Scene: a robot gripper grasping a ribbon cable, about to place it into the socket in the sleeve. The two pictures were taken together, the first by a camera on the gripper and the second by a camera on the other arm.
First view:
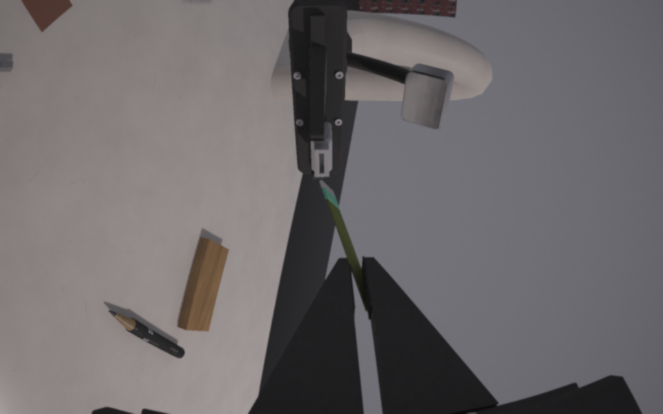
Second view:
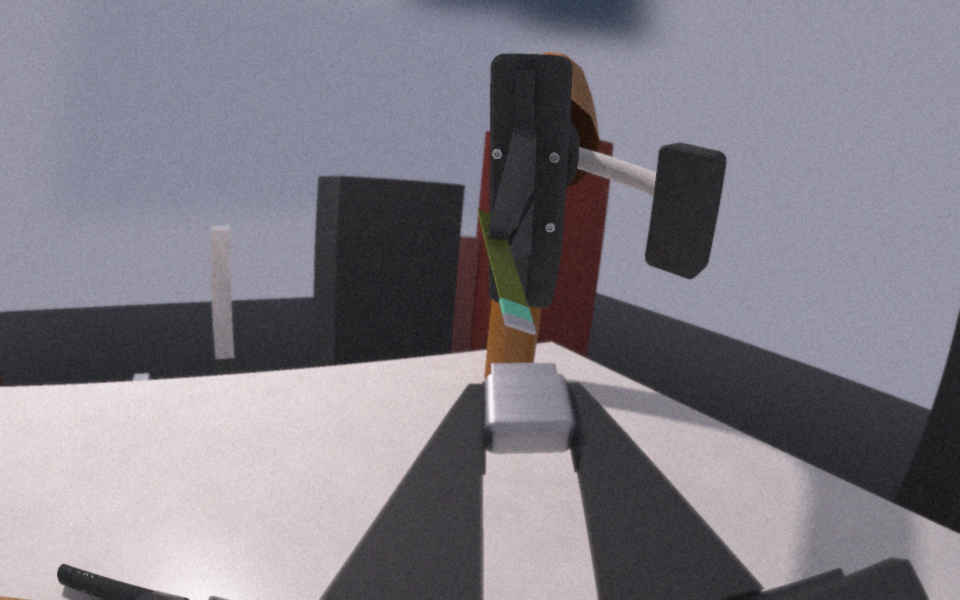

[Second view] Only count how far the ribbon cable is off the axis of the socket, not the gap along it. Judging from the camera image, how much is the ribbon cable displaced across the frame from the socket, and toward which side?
1 mm toward the right

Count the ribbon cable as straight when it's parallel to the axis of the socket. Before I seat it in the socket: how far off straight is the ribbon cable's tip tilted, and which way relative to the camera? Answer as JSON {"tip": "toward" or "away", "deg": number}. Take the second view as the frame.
{"tip": "away", "deg": 16}

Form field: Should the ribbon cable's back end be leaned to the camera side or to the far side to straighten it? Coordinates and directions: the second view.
The back end should be leaned 16° to the far side.

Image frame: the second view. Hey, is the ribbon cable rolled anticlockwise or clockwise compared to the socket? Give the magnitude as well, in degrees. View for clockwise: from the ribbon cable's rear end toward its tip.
Anticlockwise, 31°

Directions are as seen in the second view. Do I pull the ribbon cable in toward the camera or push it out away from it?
Push it out away from the camera, 2 mm.

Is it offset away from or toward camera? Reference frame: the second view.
Toward

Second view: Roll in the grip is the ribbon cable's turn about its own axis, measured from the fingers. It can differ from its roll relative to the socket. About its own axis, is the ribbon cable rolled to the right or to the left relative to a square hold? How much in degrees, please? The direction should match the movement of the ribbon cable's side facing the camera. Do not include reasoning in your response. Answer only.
Right, 30°

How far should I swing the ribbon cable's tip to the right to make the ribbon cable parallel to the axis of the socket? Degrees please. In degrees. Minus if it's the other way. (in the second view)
-6
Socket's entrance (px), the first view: (321, 163)
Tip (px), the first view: (326, 186)
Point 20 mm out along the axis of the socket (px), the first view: (321, 192)
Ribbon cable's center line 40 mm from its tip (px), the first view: (356, 268)
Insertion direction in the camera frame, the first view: [-0.02, -0.69, 0.72]
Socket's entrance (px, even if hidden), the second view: (522, 373)
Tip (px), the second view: (521, 329)
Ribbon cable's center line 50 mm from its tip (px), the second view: (492, 225)
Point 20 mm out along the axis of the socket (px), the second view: (517, 329)
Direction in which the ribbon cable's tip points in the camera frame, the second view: [0.14, 0.69, -0.71]
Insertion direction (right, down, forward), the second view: [0.00, 0.50, -0.87]
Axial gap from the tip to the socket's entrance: 17 mm
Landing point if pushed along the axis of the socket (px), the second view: (526, 366)
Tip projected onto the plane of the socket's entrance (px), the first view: (326, 162)

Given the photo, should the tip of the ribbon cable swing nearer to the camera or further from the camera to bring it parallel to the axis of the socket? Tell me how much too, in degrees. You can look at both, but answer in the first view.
Further, 8°

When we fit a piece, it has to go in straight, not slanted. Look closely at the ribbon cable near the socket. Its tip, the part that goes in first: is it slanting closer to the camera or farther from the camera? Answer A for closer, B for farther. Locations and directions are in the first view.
A
